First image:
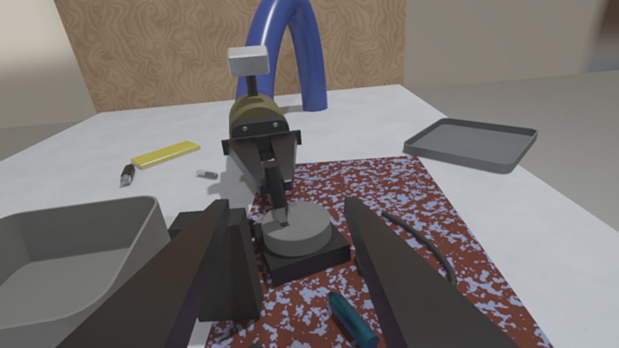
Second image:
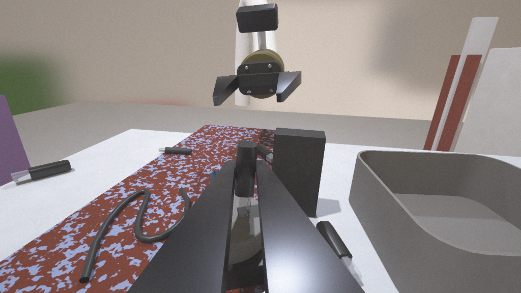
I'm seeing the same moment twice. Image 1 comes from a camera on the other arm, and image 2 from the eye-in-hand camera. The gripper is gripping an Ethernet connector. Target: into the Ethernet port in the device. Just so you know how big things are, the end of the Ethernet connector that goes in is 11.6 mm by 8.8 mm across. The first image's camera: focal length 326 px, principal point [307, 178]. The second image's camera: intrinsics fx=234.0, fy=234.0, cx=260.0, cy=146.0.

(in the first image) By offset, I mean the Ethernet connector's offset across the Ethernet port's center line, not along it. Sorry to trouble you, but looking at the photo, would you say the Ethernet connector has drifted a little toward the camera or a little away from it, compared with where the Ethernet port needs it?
away

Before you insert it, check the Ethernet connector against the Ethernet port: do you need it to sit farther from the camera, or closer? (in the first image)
Closer

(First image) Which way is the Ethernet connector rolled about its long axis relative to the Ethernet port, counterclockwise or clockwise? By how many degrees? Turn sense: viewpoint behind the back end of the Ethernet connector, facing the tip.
clockwise, 8.9°

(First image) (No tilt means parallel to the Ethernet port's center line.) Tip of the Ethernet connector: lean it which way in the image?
Left
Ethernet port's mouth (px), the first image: [284, 223]
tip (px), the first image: [282, 218]
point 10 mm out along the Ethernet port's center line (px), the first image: [282, 213]
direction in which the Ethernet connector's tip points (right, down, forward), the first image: [0.14, 0.88, 0.46]
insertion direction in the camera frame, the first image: [0.09, 0.89, 0.45]
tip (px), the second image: [243, 209]
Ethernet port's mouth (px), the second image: [242, 211]
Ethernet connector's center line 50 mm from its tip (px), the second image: [247, 148]
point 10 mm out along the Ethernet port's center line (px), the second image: [242, 200]
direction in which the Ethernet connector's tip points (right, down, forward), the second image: [-0.08, 0.93, 0.35]
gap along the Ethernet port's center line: 3.7 mm
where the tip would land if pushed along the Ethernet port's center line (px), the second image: [243, 213]
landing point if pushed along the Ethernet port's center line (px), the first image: [282, 222]

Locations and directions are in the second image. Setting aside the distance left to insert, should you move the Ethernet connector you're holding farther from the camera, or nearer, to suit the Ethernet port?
Farther

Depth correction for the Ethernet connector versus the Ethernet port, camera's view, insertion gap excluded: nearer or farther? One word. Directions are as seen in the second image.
farther
